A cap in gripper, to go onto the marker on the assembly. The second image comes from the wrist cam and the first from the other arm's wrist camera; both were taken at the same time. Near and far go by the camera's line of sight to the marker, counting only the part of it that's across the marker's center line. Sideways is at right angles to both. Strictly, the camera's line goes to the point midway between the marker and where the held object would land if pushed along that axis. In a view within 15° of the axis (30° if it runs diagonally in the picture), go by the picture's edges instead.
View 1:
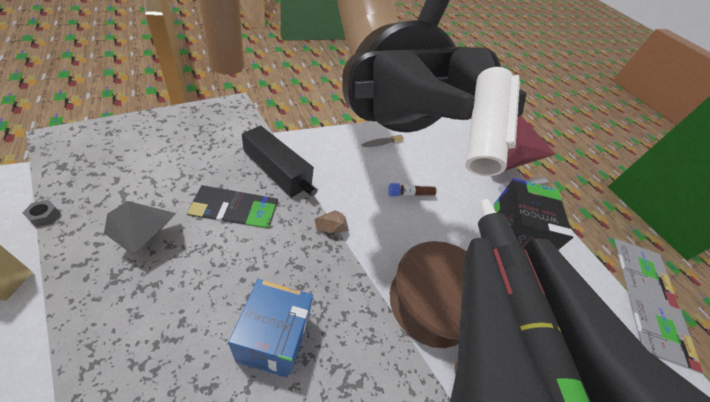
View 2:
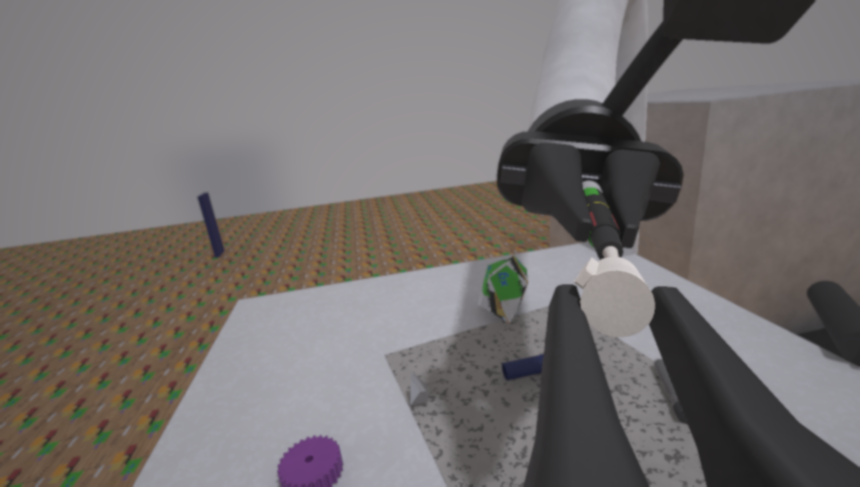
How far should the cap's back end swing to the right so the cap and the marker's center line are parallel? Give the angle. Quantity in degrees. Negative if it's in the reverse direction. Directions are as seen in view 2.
1
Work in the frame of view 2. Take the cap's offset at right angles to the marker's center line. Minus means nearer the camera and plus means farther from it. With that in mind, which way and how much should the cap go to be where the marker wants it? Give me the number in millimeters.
+4.1 mm
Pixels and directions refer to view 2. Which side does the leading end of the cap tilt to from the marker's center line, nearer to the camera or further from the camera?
further
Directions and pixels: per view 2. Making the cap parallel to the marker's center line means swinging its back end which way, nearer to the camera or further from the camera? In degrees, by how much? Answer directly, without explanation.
further, 25°
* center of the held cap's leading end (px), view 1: (485, 166)
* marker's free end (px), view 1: (484, 202)
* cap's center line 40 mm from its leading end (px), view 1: (494, 85)
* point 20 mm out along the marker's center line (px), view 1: (471, 165)
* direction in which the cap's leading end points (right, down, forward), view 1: [-0.24, 0.89, -0.39]
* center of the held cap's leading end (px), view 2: (613, 279)
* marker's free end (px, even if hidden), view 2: (614, 264)
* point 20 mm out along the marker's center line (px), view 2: (626, 295)
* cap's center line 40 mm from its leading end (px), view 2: (616, 301)
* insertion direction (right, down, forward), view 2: [0.22, -0.43, 0.88]
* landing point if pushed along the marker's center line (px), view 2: (605, 255)
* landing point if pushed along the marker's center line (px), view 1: (497, 197)
